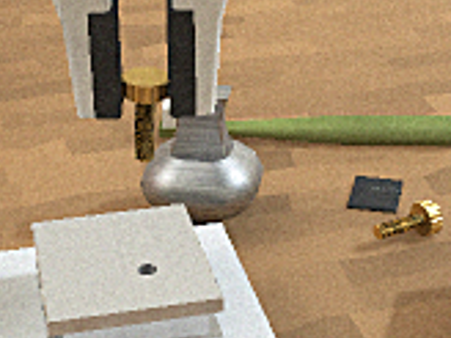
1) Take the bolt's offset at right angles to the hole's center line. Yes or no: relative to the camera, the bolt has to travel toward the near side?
Yes

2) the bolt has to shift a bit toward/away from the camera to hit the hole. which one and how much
toward, 3.0 mm

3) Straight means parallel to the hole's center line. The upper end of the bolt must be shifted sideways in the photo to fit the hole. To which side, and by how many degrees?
Left, 4°

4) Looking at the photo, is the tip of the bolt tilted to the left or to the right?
To the left.

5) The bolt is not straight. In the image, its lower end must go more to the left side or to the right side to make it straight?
right
